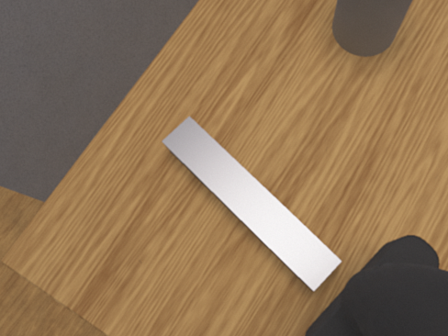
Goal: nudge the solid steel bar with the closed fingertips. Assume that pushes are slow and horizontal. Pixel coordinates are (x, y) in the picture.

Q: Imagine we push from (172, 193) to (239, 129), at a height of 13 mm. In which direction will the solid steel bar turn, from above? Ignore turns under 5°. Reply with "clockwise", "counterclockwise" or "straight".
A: clockwise
